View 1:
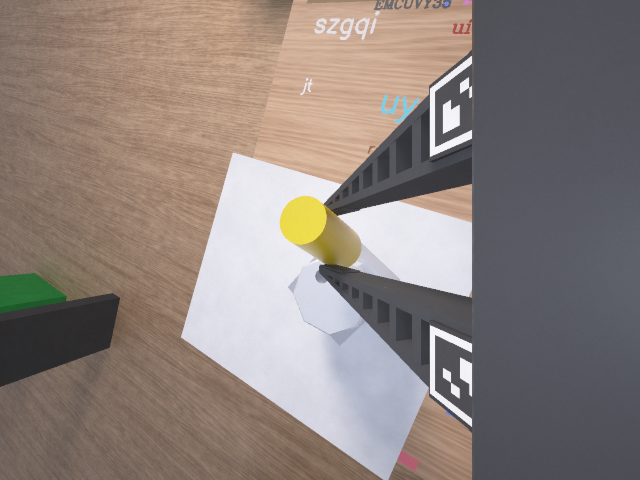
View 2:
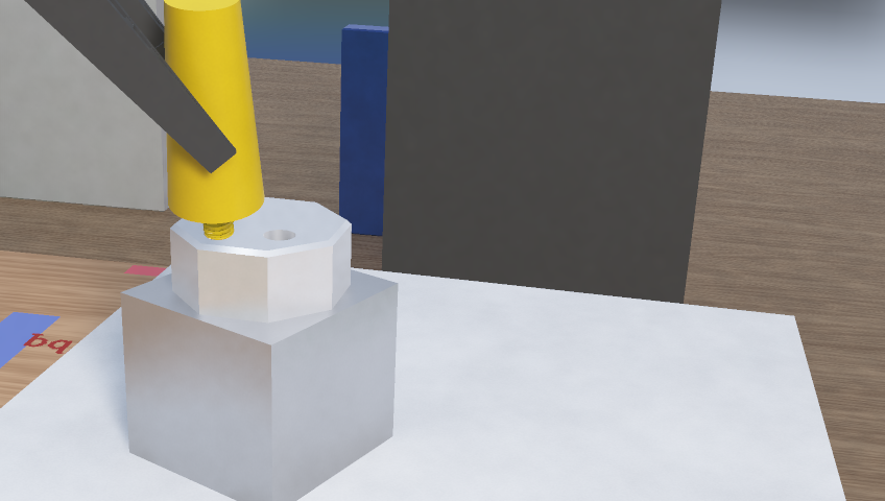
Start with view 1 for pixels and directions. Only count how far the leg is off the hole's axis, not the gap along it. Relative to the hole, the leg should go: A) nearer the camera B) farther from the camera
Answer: B
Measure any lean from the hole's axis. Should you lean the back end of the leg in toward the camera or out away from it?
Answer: away
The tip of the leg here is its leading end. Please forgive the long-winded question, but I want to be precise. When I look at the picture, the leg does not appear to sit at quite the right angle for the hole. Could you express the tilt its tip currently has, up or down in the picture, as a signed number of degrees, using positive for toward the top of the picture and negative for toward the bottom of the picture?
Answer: -11°
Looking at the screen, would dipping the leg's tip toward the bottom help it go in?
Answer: No
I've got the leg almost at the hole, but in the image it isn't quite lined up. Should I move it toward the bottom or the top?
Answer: bottom
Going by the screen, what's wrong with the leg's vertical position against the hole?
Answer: It's high
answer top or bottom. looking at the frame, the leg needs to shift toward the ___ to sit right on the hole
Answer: bottom
